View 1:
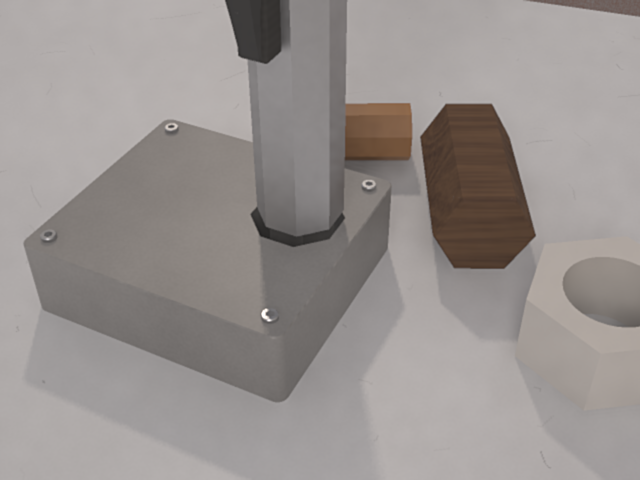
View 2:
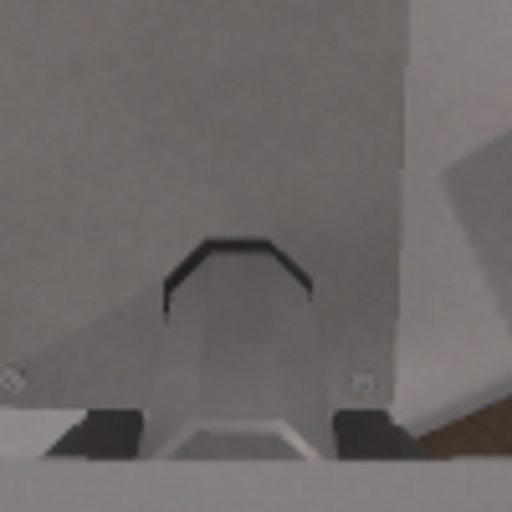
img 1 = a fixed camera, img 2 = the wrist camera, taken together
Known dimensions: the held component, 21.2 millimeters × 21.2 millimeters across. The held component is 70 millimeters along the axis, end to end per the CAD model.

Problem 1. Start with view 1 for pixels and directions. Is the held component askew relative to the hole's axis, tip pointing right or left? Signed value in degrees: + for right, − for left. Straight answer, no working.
0

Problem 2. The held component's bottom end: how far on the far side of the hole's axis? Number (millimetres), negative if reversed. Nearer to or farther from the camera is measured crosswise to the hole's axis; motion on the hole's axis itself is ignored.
0

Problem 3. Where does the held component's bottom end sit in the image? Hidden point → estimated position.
(300, 211)

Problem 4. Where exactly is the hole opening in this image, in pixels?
(297, 216)

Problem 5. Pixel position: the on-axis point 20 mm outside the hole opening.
(296, 153)

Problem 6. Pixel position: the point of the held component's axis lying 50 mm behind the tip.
(296, 38)

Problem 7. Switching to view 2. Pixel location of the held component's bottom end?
(240, 317)

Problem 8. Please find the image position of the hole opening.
(237, 311)

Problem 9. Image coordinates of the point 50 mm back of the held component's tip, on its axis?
(238, 442)

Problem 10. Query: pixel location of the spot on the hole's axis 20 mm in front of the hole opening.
(237, 352)

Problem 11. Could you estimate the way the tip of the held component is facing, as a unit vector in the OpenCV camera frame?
[-0.01, -0.16, 0.99]

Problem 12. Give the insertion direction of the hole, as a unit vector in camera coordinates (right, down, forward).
[-0.01, -0.16, 0.99]

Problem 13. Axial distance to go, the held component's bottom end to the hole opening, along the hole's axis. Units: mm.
1 mm

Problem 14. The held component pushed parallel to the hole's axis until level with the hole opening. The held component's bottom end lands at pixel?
(240, 314)

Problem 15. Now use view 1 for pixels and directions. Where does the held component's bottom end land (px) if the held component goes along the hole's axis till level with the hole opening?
(300, 215)

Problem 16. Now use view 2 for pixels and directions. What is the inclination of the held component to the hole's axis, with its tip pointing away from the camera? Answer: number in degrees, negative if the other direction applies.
0
